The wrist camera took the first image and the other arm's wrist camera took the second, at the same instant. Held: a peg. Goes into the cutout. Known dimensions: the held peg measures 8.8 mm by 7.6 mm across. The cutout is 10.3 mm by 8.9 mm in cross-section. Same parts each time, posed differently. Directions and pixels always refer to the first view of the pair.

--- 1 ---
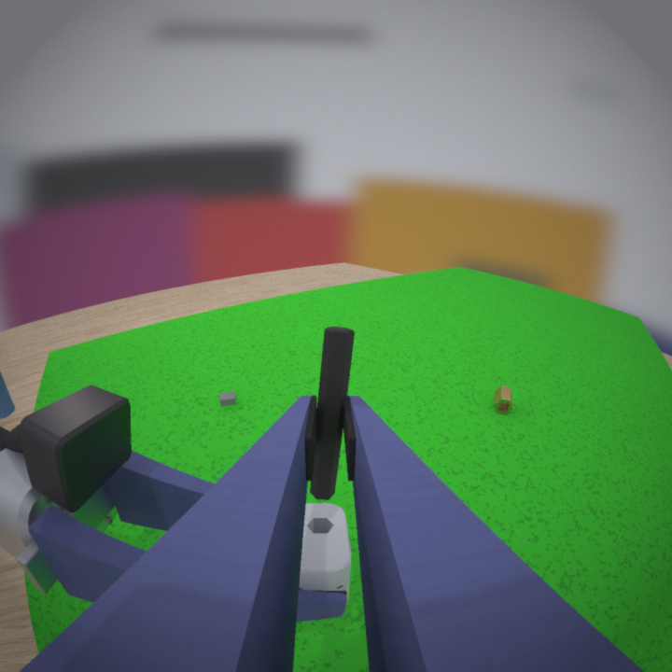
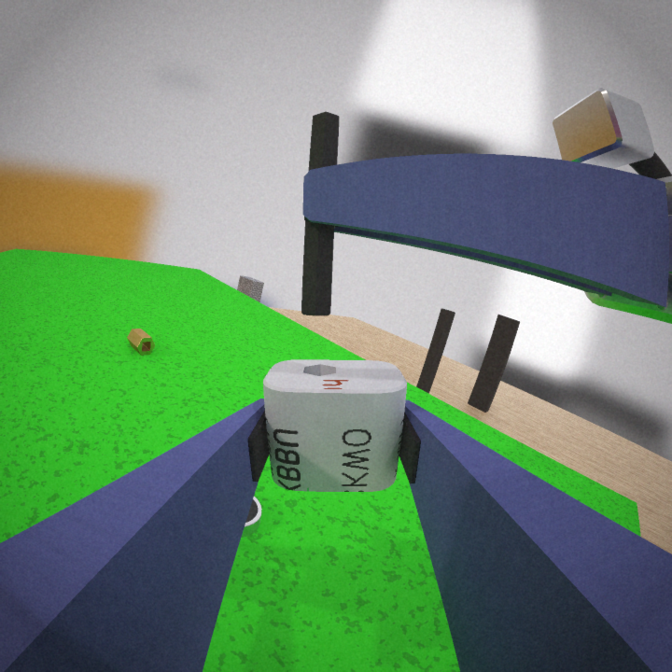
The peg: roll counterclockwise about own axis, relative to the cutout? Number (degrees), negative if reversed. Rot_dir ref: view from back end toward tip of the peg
-1
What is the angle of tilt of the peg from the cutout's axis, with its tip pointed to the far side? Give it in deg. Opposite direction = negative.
2
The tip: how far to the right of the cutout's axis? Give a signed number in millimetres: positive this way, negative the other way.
0.9
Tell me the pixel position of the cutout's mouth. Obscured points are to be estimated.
(320, 525)

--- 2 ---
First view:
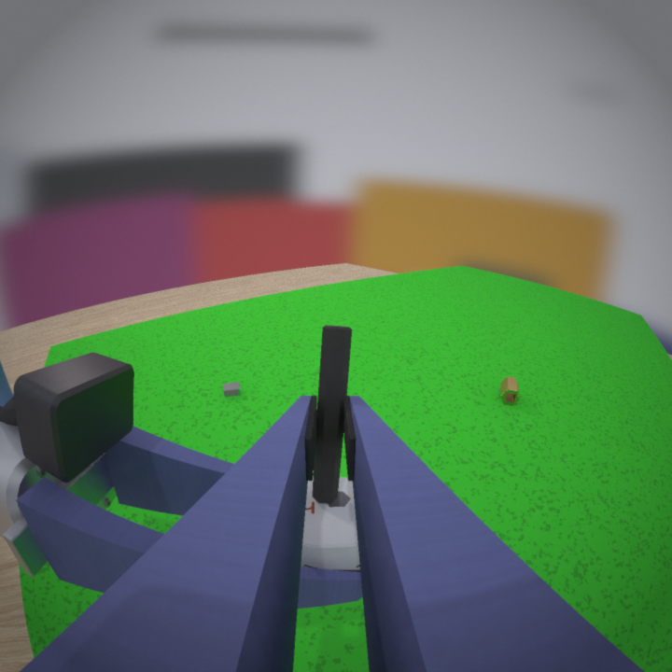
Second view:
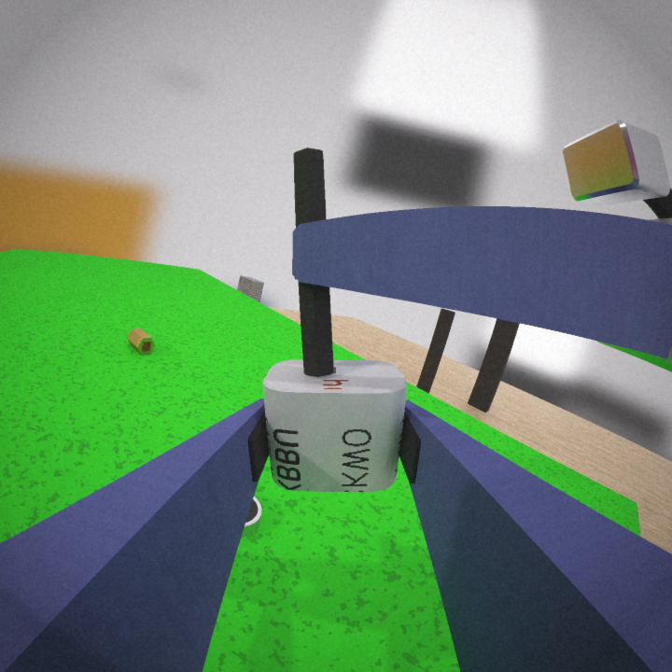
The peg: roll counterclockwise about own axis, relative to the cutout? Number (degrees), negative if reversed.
0
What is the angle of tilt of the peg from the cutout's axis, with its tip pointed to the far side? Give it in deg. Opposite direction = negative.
-4
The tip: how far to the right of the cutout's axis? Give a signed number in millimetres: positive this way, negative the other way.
-4.0
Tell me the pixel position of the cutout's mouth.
(336, 498)
